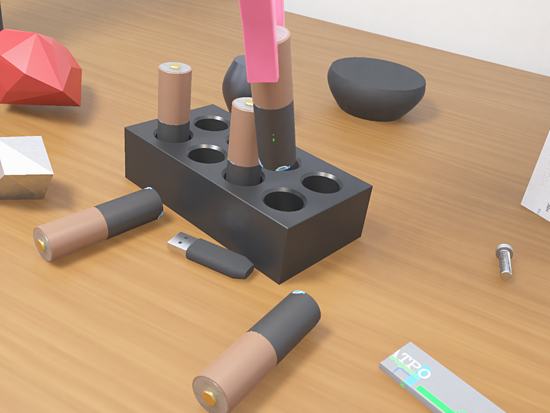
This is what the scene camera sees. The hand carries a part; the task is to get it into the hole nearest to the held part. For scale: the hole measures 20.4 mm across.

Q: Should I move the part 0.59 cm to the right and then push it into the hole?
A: Not yet. Tilt the part's rear end 9.3° to the right and 11.9° further from the camera, pivoting on its bottom. Then make that move, and push it straight in.
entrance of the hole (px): (284, 199)
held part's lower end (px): (277, 159)
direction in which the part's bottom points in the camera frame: [0.06, 0.73, 0.68]
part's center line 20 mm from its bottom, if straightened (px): (282, 121)
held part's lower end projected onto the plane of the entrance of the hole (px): (272, 197)
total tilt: 15.0°
